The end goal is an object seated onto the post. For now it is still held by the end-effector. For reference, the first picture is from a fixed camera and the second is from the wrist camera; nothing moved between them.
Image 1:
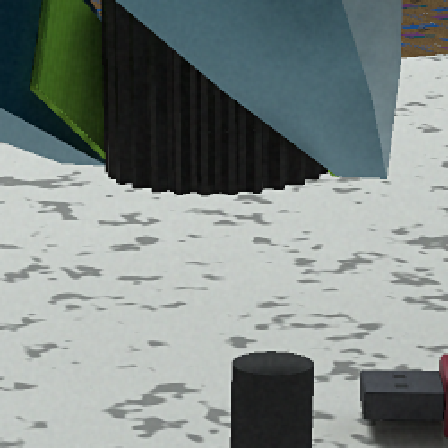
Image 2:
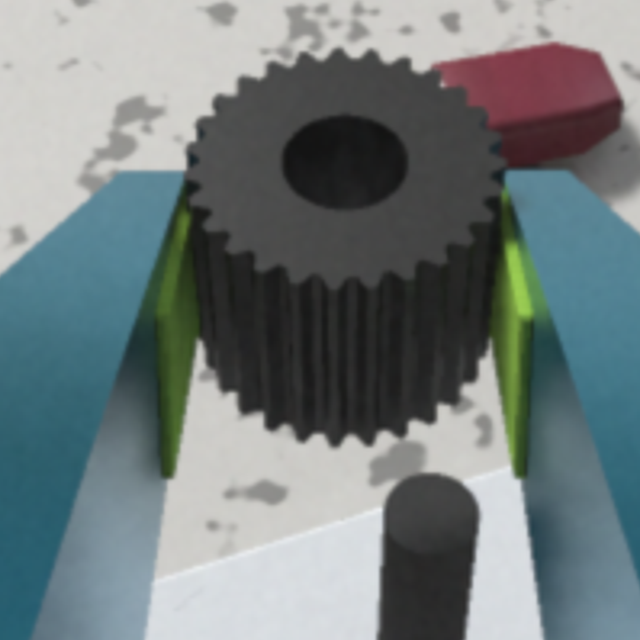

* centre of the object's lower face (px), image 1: [217, 167]
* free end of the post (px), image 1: [272, 363]
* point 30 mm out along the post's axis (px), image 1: [278, 116]
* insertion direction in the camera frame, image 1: [0.03, 0.94, 0.33]
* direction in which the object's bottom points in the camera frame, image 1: [0.05, 0.94, 0.35]
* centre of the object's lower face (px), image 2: [344, 326]
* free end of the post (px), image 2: [431, 513]
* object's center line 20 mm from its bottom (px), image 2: [344, 185]
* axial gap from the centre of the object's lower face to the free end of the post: 22.1 mm
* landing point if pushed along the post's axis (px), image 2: [342, 460]
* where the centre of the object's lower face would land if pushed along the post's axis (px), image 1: [214, 342]
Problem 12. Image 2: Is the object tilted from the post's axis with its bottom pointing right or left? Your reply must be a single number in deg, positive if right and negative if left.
1
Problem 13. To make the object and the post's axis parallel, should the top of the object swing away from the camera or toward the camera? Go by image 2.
away
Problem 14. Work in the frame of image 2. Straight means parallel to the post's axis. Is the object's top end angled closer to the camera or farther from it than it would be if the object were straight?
It's angled closer to the camera.
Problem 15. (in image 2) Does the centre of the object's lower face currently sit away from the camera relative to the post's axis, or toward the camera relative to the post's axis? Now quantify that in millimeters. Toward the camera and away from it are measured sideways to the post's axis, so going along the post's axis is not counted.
away, 5.8 mm
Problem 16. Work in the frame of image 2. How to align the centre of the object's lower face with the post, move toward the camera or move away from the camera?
toward
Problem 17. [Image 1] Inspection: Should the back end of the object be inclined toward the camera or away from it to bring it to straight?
The back end should be inclined 2° away from the camera.
